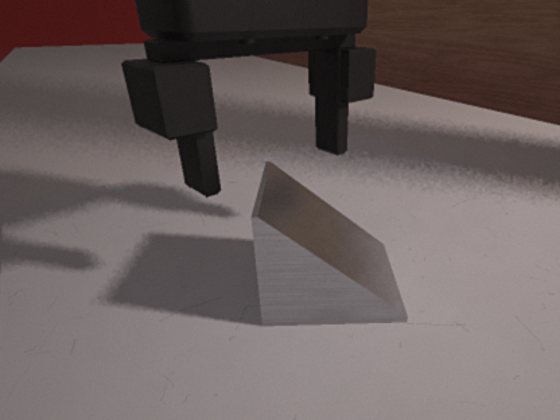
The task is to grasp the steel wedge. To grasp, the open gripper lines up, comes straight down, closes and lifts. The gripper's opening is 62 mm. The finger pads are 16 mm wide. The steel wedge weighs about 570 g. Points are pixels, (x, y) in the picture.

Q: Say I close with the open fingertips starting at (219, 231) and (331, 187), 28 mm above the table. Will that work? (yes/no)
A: no
